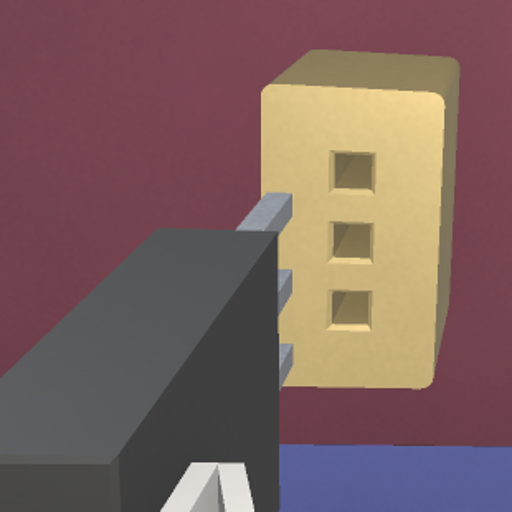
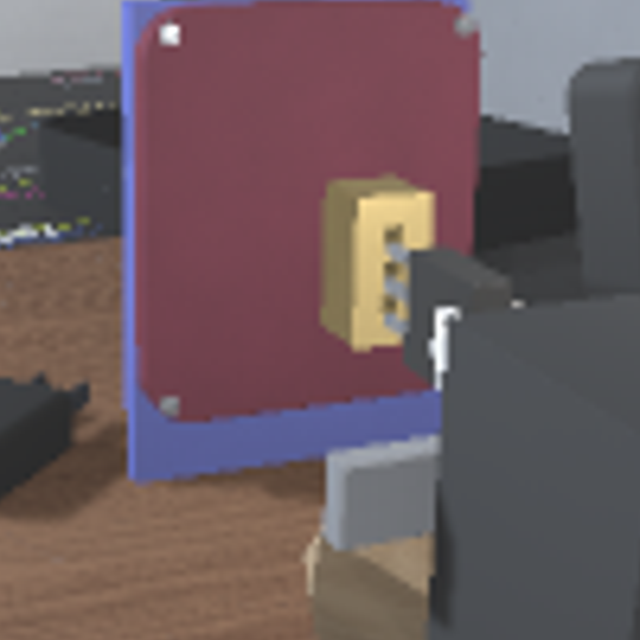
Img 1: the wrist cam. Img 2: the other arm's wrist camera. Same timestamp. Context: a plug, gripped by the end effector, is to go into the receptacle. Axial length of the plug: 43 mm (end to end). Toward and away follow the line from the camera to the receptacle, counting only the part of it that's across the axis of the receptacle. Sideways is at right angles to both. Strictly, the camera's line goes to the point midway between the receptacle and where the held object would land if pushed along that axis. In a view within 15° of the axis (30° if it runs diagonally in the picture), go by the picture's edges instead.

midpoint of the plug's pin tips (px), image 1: (280, 280)
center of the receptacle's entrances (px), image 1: (350, 243)
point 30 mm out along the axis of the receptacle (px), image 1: (263, 415)
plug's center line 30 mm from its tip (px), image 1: (143, 498)
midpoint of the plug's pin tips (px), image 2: (389, 284)
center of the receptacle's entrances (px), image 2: (392, 271)
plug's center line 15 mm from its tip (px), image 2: (422, 304)
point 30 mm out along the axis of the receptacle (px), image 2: (459, 309)
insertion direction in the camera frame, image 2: [-0.34, -0.33, 0.88]
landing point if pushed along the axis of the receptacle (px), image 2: (372, 274)
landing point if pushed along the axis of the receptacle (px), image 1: (303, 243)
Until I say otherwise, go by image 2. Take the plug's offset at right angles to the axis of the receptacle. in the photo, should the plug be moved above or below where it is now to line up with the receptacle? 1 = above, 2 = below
1
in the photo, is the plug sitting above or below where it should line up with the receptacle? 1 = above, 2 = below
2
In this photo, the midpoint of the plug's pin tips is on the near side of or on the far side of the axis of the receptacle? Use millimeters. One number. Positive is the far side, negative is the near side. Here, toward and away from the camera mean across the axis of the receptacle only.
-4.1
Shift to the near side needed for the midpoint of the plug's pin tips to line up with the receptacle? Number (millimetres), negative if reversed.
-4.1
